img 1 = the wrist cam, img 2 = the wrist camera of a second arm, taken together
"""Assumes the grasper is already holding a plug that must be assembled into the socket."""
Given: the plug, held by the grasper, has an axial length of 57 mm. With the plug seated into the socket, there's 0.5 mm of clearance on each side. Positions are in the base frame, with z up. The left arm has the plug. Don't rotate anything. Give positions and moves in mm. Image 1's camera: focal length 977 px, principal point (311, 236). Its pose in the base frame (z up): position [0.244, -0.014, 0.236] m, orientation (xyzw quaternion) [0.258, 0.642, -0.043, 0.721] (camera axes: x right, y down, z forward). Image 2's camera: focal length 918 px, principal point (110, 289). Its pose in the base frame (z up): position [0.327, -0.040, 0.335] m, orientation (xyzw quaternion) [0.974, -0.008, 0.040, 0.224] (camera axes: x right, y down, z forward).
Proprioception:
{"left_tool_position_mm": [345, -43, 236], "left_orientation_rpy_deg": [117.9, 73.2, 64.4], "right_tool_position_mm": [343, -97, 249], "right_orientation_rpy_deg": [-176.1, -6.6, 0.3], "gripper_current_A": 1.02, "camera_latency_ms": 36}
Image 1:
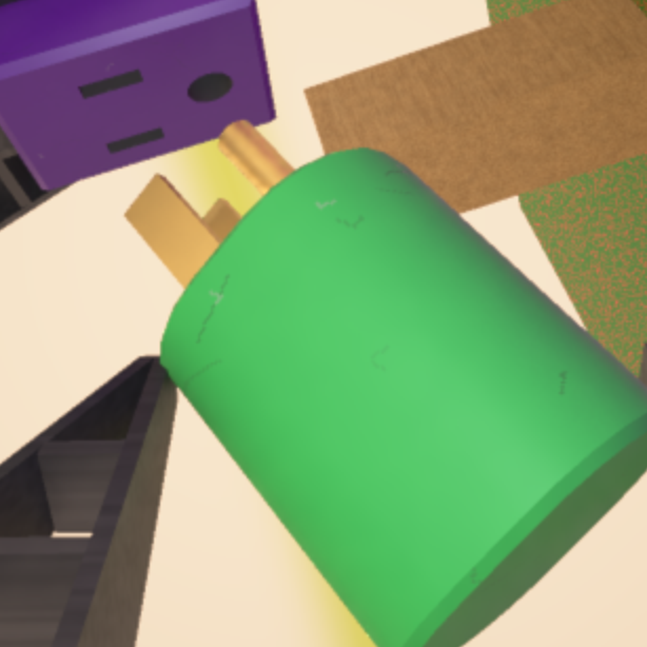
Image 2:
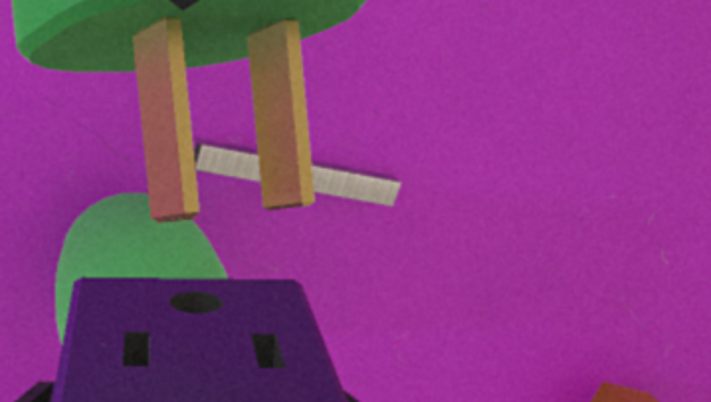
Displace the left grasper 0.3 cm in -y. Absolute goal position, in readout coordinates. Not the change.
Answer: [345, -46, 236]
